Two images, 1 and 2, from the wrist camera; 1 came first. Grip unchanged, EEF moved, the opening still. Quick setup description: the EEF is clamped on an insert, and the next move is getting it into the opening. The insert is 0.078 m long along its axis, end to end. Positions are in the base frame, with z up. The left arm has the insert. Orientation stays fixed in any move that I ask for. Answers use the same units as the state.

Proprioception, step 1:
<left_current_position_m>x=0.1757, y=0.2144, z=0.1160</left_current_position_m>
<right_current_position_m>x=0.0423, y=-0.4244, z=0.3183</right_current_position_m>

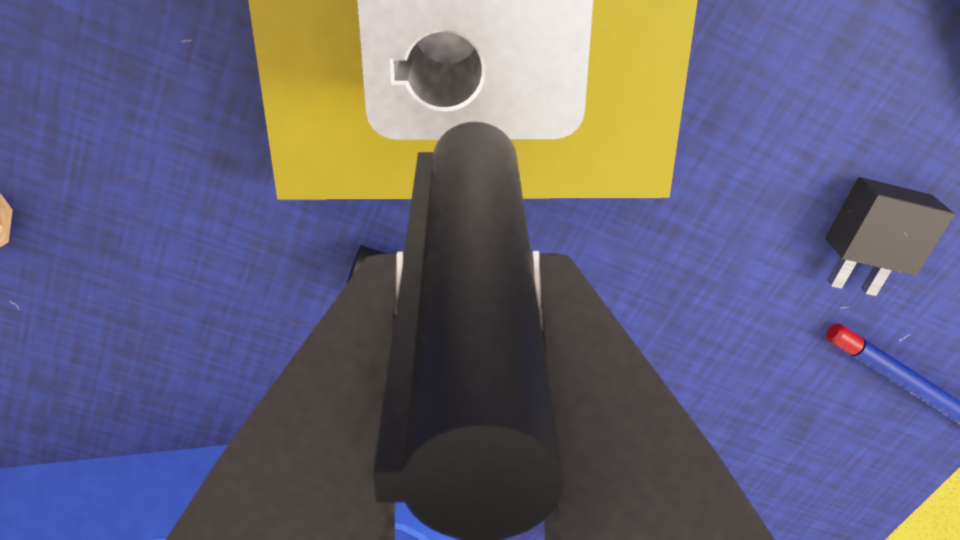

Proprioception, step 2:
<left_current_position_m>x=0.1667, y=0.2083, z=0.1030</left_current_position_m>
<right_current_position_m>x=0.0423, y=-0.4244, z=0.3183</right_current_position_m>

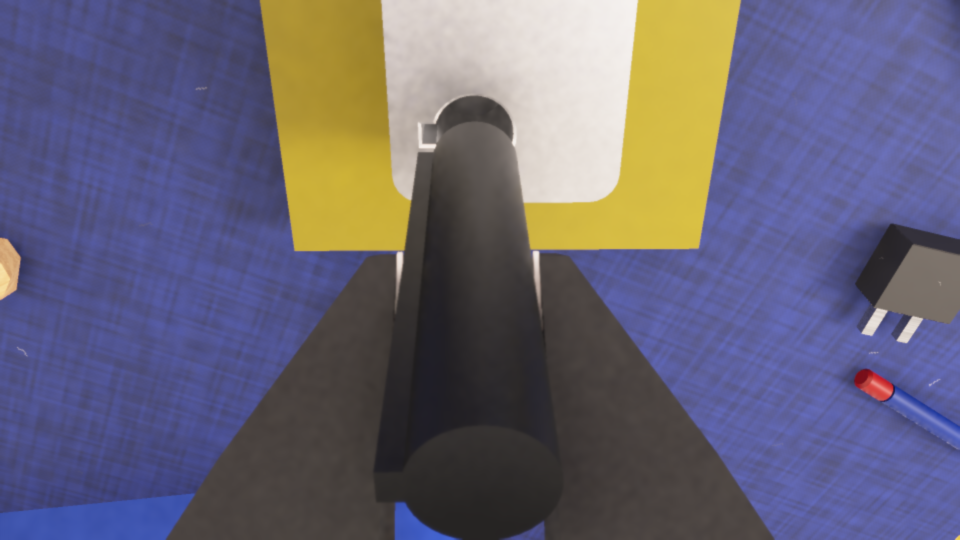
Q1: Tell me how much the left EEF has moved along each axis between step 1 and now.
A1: x=-0.0090, y=-0.0061, z=-0.0130
